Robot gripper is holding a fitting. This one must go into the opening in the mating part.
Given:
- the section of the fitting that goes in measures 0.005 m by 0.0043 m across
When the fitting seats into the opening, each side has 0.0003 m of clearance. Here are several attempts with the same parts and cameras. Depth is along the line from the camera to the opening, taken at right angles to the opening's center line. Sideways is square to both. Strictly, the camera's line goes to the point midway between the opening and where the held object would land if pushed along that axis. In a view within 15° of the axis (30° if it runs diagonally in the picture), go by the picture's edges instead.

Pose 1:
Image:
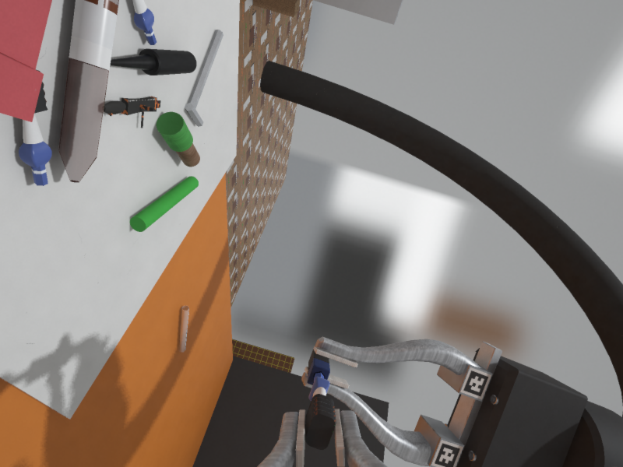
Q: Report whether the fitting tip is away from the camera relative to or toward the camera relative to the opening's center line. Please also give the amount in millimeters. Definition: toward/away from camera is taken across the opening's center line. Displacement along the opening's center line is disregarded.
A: 0.1 mm toward
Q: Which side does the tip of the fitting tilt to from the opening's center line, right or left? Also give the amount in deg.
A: 0°
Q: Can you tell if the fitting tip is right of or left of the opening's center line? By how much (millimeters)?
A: 0.0 mm
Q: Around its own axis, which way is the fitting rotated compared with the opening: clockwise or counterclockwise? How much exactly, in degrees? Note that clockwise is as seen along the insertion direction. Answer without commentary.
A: 0°
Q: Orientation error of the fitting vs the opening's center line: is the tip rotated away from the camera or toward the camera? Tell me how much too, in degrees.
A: 0°
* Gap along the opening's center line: 0.2 mm

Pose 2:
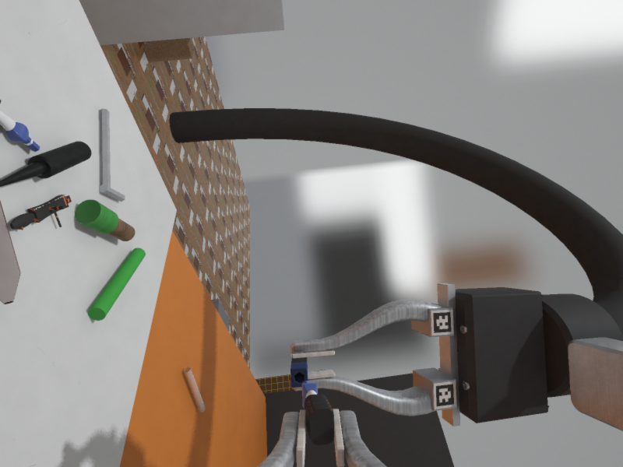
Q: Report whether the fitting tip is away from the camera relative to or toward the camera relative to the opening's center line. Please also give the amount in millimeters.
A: 1.0 mm toward
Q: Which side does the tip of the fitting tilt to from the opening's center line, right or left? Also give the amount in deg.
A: 6° left
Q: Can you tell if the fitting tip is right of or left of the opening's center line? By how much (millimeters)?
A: 3.5 mm right
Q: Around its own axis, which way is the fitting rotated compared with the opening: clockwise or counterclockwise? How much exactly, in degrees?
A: 2° clockwise
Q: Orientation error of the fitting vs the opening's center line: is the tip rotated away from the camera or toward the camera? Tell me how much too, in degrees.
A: 5° away
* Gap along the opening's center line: 13.2 mm

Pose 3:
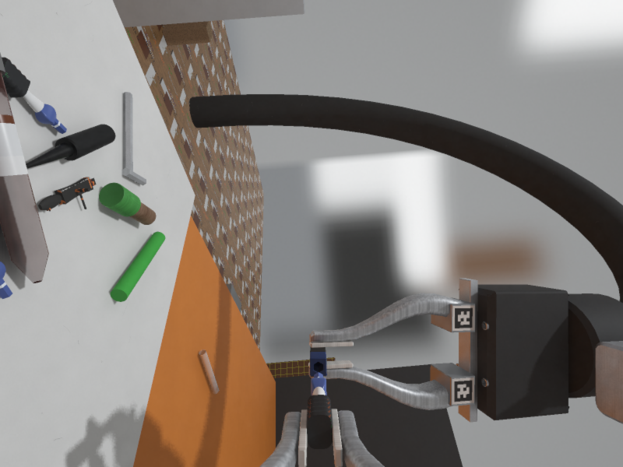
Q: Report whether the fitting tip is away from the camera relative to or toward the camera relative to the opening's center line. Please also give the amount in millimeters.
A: 0.0 mm
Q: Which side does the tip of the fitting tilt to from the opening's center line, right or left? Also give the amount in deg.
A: 0°
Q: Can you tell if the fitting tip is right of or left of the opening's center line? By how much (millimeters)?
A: 0.0 mm
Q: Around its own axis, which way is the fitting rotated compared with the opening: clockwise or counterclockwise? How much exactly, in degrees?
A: 0°
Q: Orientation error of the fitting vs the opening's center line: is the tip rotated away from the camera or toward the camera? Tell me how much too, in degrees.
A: 0°
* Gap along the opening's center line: 12.8 mm

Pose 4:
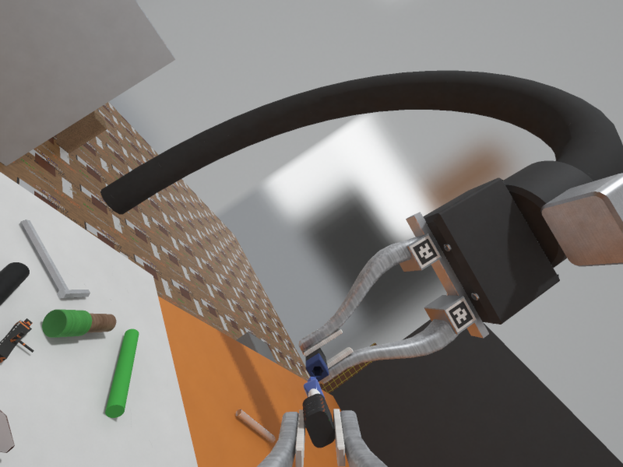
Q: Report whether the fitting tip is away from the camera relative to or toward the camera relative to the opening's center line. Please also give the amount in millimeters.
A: 1.4 mm away
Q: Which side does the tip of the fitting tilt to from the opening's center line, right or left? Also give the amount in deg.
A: 2° left
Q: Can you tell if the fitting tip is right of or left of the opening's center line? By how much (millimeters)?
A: 2.9 mm left
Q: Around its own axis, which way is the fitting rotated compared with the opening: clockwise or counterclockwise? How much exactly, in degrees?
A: 8° clockwise
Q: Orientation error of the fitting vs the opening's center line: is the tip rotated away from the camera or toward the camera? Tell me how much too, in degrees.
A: 2° away
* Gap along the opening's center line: 8.6 mm

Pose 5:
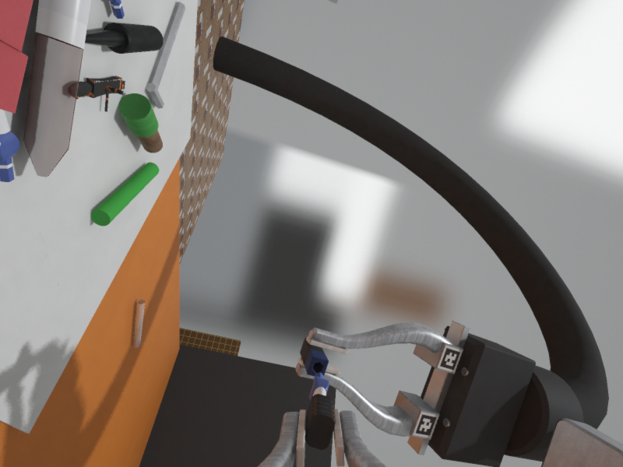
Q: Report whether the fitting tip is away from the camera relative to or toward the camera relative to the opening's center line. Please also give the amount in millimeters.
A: 1.6 mm away
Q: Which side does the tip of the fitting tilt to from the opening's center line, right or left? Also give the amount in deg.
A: 8° right
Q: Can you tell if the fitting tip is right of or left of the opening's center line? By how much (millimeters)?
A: 1.4 mm left
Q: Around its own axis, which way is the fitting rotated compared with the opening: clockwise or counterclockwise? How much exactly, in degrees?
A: 2° counterclockwise
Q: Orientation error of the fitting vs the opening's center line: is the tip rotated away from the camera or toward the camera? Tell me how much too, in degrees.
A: 7° away
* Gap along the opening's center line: 5.9 mm

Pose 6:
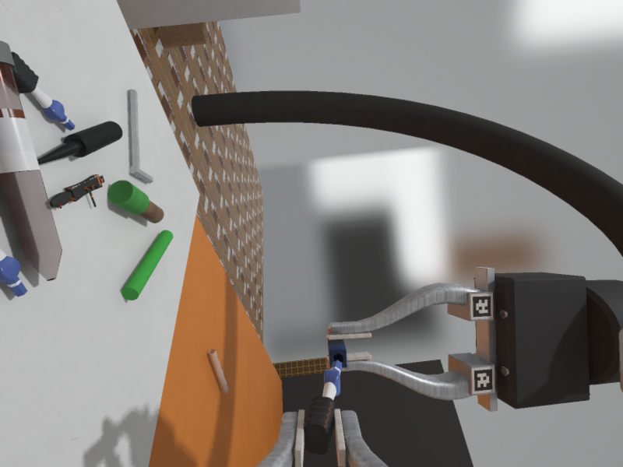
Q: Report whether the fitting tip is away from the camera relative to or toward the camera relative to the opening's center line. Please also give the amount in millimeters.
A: 1.6 mm toward
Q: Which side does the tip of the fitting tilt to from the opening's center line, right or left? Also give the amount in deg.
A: 15° right
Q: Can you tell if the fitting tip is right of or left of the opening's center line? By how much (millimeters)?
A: 0.9 mm left
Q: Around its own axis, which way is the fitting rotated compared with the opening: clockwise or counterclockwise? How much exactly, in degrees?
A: 1° clockwise
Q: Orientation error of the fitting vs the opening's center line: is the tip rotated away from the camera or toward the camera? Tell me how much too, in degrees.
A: 9° toward
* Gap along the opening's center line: 12.1 mm
